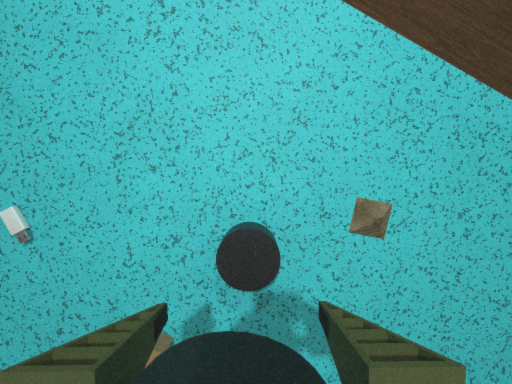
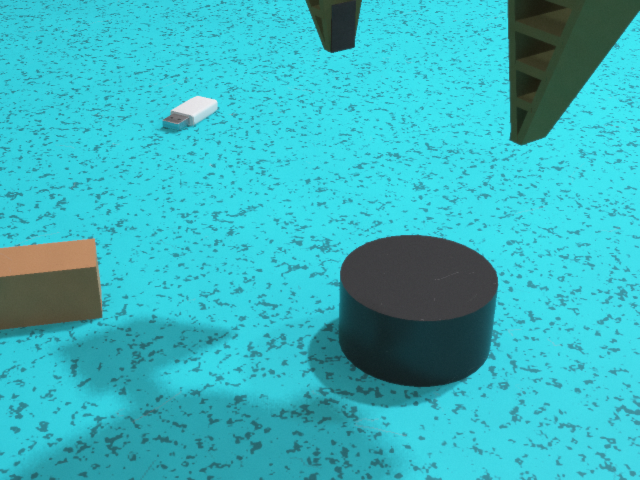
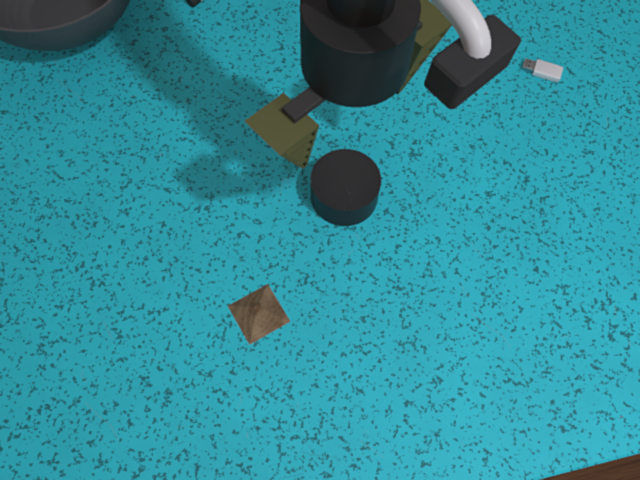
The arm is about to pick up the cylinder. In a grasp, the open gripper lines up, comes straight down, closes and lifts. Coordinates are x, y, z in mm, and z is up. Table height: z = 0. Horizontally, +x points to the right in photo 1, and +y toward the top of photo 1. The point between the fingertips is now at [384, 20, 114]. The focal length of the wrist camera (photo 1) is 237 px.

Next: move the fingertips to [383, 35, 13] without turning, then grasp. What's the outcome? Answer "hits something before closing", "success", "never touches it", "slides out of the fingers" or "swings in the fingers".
success

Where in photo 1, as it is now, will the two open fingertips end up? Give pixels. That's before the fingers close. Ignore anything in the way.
[201, 244] and [293, 242]

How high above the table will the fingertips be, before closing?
13 mm

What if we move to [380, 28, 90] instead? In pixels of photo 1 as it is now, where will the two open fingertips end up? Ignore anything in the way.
[173, 282] and [304, 281]

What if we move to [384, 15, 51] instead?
[193, 277] and [300, 276]

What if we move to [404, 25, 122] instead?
[195, 311] and [354, 309]

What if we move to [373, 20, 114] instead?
[151, 311] and [301, 309]

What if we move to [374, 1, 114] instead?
[152, 339] and [302, 337]

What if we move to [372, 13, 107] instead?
[153, 315] and [297, 313]

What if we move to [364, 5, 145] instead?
[107, 373] and [294, 370]
